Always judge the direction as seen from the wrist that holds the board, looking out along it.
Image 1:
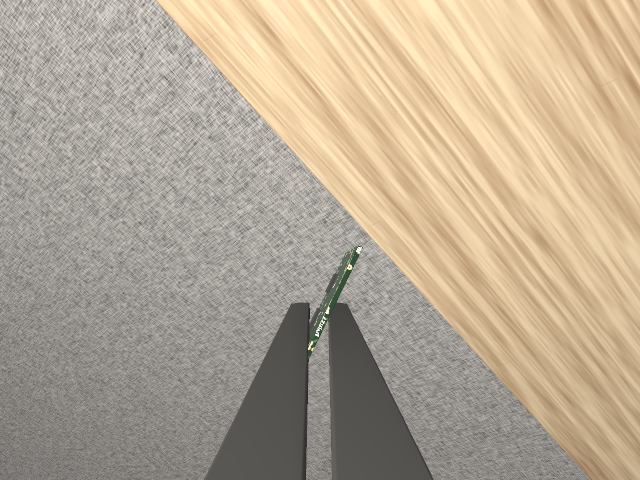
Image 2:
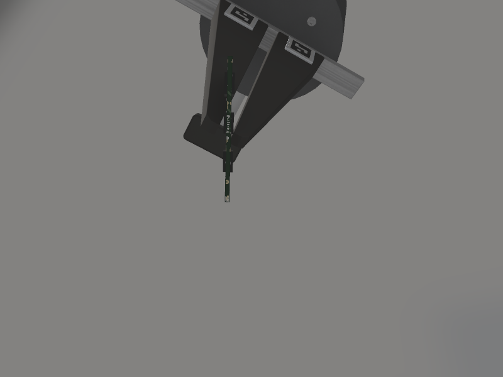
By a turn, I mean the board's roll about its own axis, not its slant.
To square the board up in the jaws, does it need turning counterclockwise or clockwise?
counterclockwise
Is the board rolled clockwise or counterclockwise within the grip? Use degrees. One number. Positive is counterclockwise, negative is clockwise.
-26.2
